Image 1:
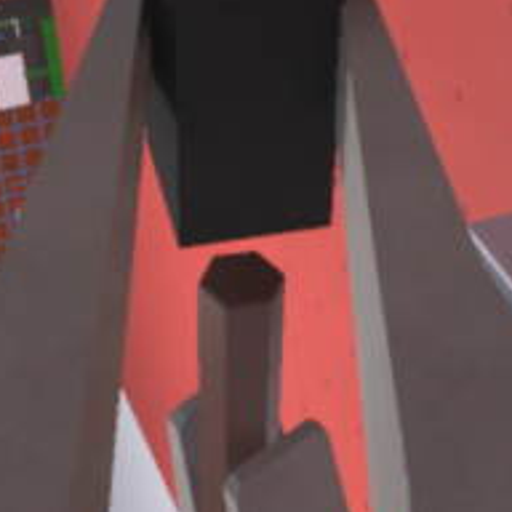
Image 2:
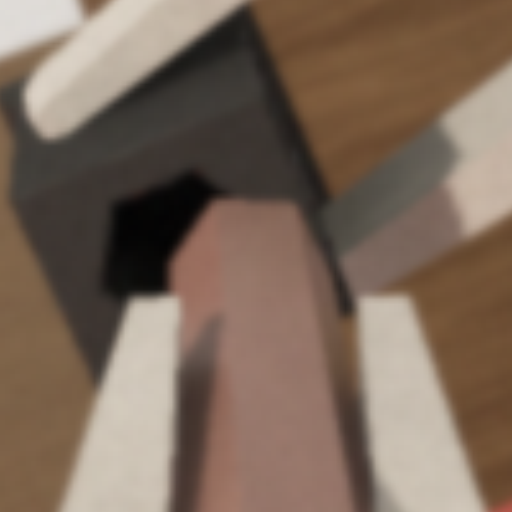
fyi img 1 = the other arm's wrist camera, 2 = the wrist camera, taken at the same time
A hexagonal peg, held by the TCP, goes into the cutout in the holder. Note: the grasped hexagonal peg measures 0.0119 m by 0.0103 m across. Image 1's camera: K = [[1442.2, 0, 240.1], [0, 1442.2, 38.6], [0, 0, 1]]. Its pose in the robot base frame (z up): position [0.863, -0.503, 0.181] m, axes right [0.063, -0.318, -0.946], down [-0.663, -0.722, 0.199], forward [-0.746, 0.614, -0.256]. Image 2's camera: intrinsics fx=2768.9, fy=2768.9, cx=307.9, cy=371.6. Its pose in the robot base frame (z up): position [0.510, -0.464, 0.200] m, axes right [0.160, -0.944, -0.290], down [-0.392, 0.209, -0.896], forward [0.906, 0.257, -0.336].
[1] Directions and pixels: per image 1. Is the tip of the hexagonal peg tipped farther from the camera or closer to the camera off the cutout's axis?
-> Closer

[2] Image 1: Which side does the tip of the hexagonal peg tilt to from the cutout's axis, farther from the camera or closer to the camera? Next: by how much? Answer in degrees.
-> Closer, 2°

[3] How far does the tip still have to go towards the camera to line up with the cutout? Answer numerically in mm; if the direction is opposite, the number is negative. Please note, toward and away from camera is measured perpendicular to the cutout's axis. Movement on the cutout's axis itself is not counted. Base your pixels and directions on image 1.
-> -4.9

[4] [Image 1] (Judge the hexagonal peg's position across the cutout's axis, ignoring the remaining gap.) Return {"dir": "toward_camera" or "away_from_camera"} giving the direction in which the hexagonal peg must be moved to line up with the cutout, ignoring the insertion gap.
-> {"dir": "away_from_camera"}

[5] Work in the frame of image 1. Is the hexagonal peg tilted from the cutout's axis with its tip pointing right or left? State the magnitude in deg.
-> 0°

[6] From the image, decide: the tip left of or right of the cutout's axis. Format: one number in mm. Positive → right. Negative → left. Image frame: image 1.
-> 0.9

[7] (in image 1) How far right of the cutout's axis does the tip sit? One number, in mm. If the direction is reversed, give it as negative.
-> 0.9
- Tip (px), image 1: [241, 277]
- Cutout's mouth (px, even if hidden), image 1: [236, 186]
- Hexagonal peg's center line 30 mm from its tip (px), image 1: [239, 426]
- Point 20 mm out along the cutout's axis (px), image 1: [234, 299]
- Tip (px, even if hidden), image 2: [250, 266]
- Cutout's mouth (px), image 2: [185, 257]
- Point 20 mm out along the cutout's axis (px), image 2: [196, 326]
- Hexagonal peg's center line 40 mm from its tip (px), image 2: [272, 448]
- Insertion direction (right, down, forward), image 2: [-0.08, -0.29, 0.95]
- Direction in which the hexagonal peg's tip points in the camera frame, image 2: [-0.05, -0.31, 0.95]
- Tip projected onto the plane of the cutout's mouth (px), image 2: [241, 229]
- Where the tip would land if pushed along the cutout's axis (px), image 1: [242, 210]
